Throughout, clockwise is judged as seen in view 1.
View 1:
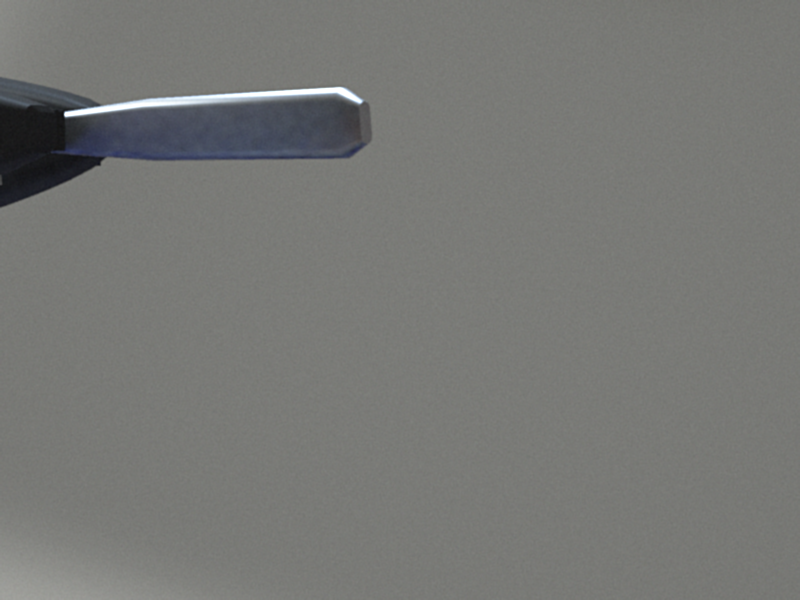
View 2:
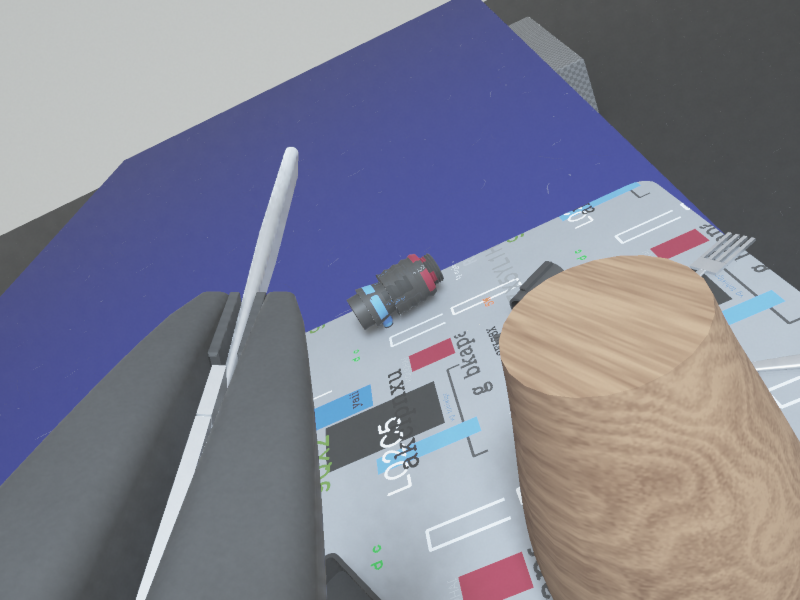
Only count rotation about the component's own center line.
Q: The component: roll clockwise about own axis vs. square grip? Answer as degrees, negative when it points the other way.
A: -6.9
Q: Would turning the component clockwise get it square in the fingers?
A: yes
